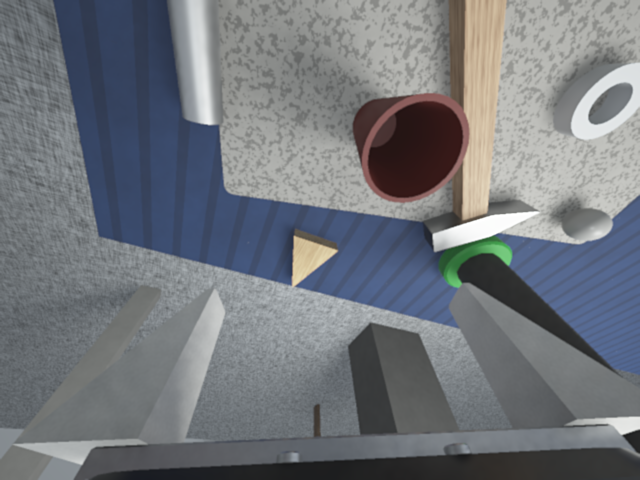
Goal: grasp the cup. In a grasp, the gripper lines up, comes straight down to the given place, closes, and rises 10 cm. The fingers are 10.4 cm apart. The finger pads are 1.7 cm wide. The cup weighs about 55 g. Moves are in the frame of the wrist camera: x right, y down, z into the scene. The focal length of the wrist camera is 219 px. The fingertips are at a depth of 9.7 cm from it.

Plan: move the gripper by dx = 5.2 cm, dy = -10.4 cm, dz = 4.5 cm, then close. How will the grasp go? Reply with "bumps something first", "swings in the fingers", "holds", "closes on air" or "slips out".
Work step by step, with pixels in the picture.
Open fingertips: (333, 118) and (491, 119)
Their height above the table: 7.7 cm
Way in: clear.
The fingers overlap it by 2.3 cm from their tips.
Width at the pads: 6.0 cm
Once gripped, the pads press on it about 10° from head-on.
Weight: about 55 g
Center of mass: (389, 136), 1.8 cm horizontally from the middle of where it's gripped
The pads can hold that.
Answer: holds

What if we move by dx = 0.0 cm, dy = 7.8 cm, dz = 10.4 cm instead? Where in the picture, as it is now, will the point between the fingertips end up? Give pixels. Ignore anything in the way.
(329, 352)

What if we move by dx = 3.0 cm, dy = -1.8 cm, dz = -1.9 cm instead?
(428, 261)
